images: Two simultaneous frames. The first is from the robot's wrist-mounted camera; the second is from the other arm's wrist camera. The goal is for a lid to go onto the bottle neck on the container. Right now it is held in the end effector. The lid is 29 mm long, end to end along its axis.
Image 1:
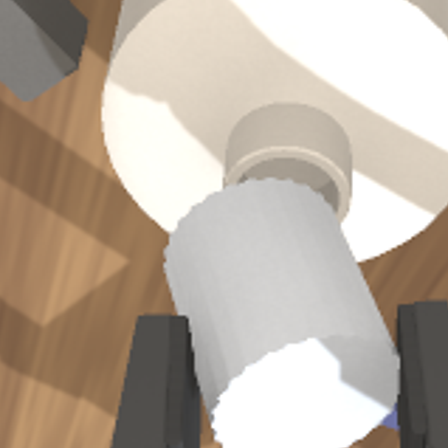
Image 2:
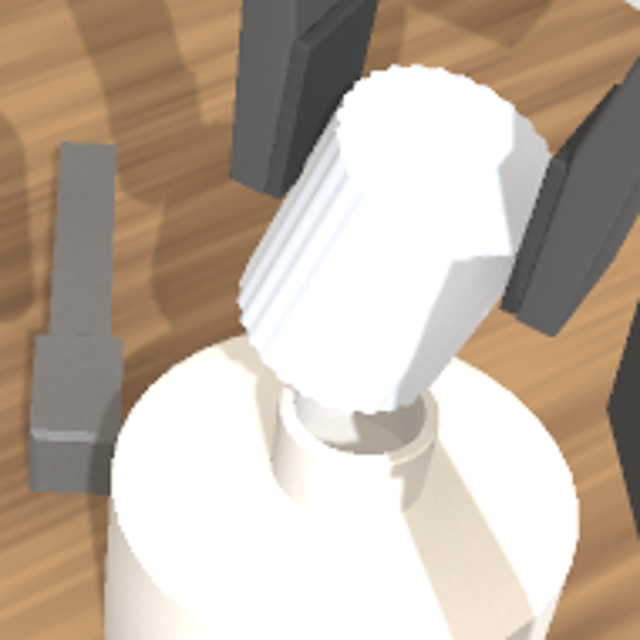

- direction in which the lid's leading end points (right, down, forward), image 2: [-0.28, 0.50, 0.82]
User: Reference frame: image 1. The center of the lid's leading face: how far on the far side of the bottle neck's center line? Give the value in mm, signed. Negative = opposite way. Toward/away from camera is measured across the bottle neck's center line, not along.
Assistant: -0.1
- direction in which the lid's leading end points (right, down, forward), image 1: [-0.28, -0.78, 0.56]
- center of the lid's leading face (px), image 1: (252, 249)
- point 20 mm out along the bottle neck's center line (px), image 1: (281, 297)
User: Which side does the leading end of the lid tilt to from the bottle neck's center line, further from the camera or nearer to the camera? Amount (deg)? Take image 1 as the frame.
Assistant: further, 2°
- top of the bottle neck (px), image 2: (359, 406)
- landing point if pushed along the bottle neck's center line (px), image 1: (256, 197)
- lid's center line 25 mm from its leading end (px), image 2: (433, 185)
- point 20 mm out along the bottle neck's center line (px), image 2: (384, 281)
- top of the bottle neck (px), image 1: (286, 199)
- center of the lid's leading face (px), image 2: (341, 321)
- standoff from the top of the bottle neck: 11.0 mm
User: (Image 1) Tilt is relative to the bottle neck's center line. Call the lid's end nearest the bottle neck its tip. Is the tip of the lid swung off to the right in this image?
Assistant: No.
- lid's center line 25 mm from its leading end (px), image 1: (300, 379)
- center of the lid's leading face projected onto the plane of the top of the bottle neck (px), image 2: (329, 388)
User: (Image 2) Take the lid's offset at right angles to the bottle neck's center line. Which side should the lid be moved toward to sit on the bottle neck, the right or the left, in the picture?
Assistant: right
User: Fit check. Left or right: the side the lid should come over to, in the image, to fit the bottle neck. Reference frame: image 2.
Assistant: Right
